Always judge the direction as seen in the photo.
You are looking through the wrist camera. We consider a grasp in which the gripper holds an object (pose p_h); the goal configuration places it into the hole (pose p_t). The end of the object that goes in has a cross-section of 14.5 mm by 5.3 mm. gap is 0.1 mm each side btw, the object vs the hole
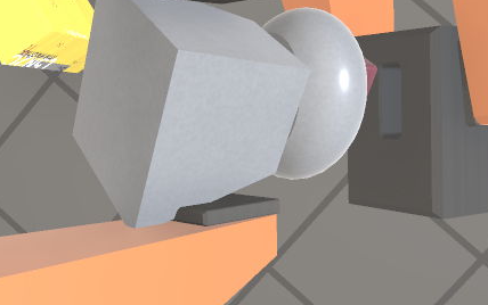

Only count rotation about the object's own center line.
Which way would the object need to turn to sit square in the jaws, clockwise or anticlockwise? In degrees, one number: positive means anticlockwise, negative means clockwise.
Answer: 31
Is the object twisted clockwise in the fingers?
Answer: yes
